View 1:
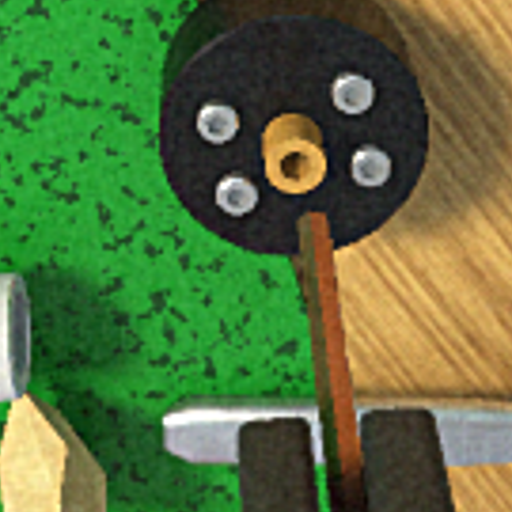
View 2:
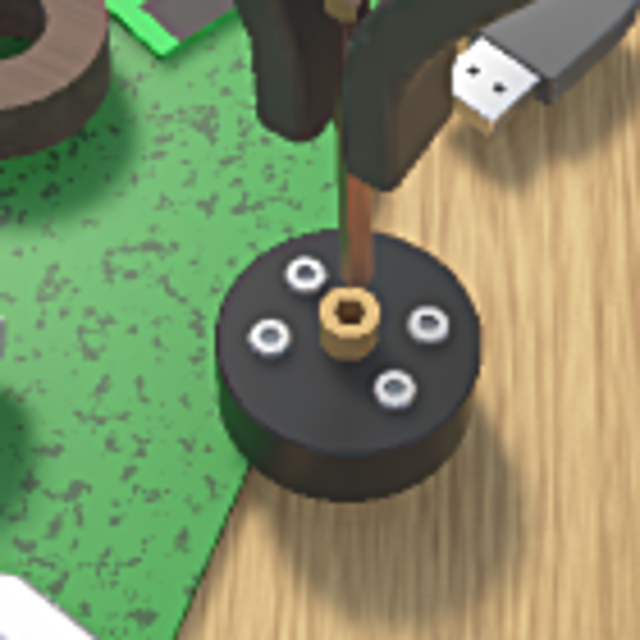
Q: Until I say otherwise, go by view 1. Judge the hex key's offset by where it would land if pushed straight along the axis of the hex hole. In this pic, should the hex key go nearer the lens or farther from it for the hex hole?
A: Nearer

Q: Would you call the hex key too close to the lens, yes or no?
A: No

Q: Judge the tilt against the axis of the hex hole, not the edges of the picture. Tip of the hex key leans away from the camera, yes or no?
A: No

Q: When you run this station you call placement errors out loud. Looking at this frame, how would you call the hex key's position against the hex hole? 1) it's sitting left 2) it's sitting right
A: 2

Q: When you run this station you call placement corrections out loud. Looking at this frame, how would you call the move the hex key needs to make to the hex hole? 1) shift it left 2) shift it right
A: 1

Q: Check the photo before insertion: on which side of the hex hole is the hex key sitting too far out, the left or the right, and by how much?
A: The right, 1.2 mm
